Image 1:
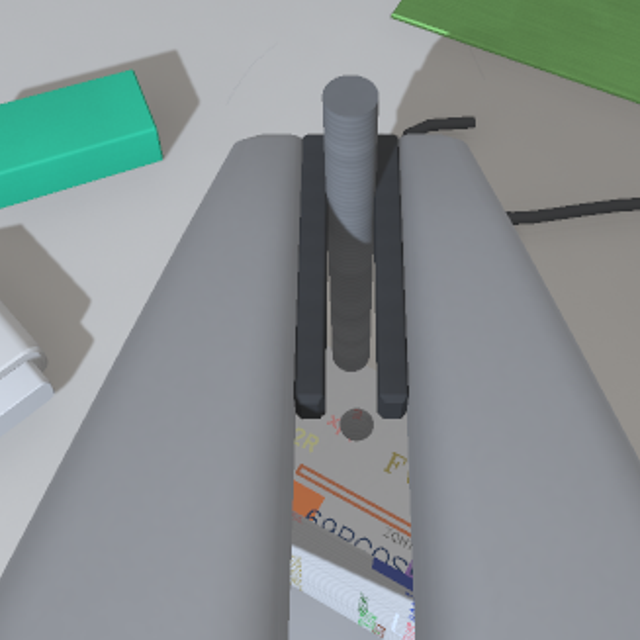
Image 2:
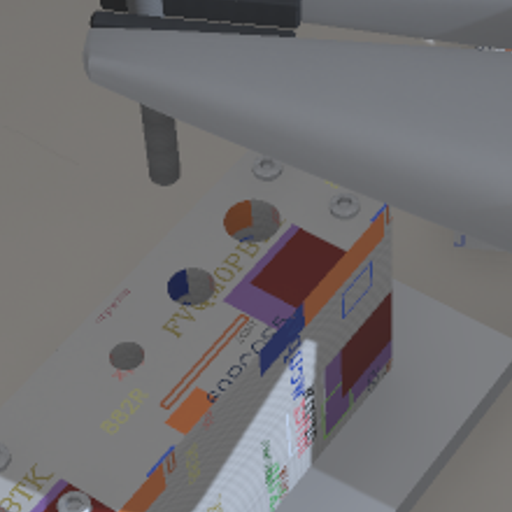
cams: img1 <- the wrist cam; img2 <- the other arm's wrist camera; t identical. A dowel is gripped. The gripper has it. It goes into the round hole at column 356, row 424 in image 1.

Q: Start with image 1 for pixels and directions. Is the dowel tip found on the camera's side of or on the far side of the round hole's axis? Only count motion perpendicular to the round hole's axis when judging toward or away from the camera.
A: Camera's side
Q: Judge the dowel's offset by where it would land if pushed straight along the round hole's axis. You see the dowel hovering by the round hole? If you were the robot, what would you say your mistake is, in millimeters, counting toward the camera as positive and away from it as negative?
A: +10.8 mm
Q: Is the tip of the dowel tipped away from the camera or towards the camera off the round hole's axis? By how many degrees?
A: 1.4 deg away
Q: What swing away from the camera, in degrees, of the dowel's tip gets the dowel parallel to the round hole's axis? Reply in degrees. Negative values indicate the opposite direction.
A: -1.4
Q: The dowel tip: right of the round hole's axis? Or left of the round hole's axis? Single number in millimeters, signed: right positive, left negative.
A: -1.4
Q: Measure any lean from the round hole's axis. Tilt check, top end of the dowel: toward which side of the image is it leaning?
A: Left
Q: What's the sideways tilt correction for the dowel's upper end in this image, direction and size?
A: Right, 1.6°
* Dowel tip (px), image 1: [351, 354]
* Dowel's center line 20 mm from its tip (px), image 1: [350, 261]
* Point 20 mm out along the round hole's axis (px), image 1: [361, 367]
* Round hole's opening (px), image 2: [126, 355]
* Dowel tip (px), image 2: [165, 173]
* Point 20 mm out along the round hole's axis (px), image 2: [111, 273]
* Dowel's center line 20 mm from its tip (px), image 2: [152, 70]
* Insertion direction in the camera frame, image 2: [0.04, 0.64, 0.77]
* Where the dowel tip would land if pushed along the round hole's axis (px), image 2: [193, 372]
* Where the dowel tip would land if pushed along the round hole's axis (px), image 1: [342, 491]
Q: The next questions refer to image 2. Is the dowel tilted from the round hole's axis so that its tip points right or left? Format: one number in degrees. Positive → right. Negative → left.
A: -0.7
